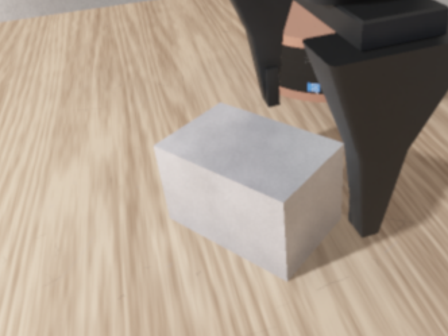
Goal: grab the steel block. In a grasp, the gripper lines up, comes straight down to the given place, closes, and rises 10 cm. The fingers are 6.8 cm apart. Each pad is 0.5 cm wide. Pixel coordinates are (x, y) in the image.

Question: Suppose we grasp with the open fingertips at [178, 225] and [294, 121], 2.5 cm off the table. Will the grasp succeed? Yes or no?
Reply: Yes
